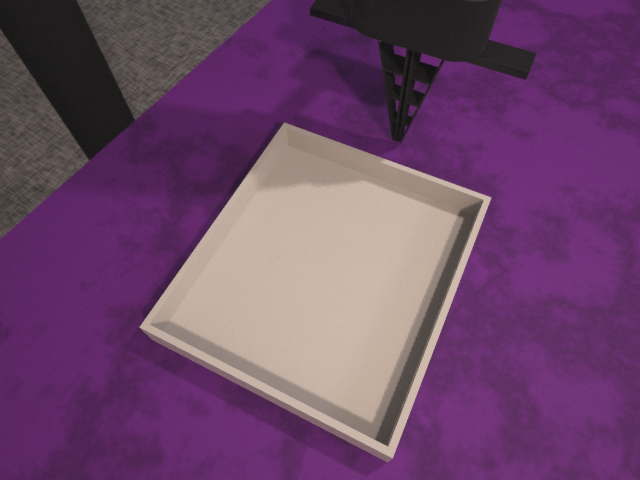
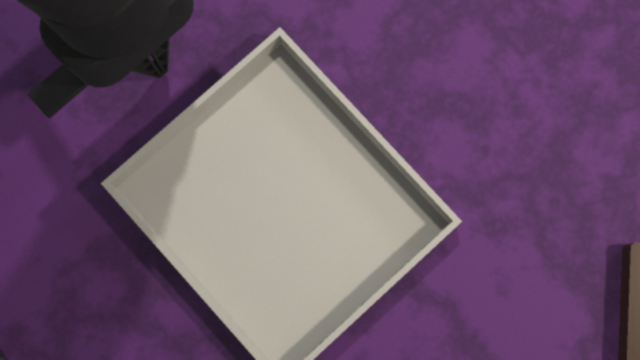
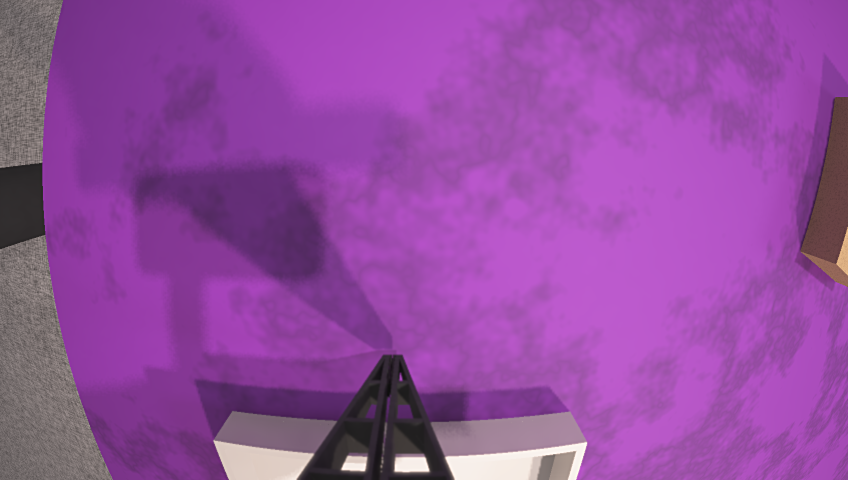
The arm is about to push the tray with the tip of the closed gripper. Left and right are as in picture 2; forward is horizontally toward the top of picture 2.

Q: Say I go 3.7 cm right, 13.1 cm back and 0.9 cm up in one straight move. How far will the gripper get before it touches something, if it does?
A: About 3.6 cm
